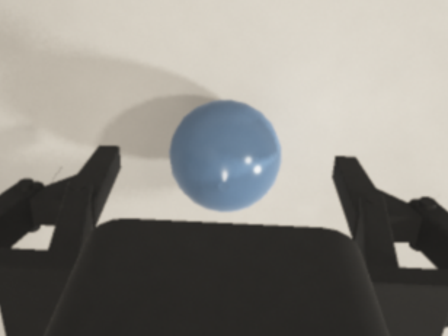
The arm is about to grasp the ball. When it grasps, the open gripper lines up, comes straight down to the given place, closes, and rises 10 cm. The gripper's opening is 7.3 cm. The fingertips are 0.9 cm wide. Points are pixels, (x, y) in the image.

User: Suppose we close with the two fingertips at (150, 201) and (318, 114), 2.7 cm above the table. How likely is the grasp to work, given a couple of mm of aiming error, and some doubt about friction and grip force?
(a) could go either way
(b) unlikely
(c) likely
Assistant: a
